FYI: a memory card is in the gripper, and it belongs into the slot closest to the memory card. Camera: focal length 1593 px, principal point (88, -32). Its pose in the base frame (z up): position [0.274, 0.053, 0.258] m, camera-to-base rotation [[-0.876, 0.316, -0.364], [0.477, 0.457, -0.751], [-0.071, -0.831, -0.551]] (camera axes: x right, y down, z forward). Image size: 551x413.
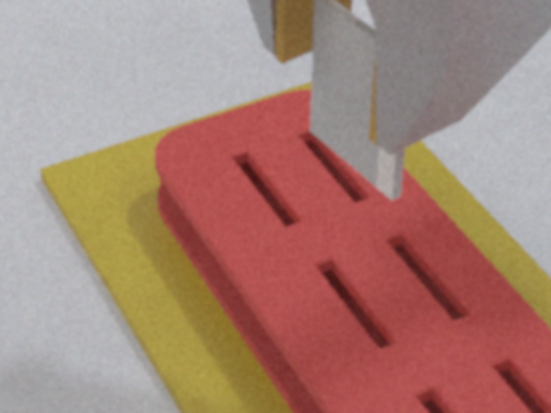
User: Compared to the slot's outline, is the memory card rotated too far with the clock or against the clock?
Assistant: against
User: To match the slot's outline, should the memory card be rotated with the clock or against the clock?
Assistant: with
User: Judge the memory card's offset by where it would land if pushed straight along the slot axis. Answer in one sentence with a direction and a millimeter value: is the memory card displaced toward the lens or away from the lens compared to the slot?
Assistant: It is displaced 4.5 mm toward the lens.
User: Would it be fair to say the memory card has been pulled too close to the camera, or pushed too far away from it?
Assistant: pulled
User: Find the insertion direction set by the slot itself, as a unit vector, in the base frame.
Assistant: [0.00, 0.00, -1.00]
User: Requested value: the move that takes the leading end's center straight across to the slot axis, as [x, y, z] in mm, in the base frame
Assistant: [-3.5, -3.0, 0.0]
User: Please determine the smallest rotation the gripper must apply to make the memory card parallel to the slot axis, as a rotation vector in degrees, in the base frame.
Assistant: [1, 1, 0]
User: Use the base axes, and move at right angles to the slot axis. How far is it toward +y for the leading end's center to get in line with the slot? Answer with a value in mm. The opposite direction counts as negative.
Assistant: -3.0
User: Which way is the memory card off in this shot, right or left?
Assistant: It's off to the left.
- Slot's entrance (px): (355, 301)
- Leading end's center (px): (354, 163)
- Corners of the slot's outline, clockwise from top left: (315, 264), (331, 258), (397, 341), (379, 347)
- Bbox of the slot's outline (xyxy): [315, 258, 397, 347]
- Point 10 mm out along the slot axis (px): (356, 265)
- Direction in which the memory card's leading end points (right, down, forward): [0.05, 0.83, 0.55]
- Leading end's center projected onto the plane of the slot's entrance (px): (350, 317)
